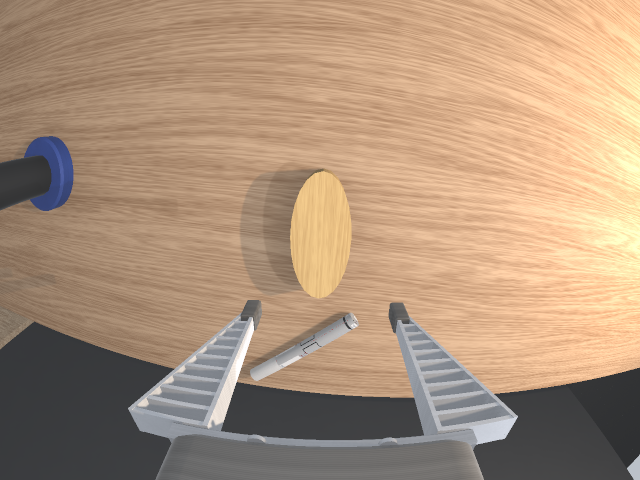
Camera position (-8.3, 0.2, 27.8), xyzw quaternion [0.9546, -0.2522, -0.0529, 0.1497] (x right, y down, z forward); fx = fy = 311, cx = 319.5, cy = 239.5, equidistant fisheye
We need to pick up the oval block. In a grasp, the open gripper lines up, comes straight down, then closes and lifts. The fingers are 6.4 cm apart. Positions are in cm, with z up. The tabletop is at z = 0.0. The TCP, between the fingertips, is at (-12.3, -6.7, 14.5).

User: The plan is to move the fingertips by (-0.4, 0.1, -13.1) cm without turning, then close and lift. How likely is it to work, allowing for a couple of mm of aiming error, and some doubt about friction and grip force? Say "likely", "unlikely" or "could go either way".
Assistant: likely
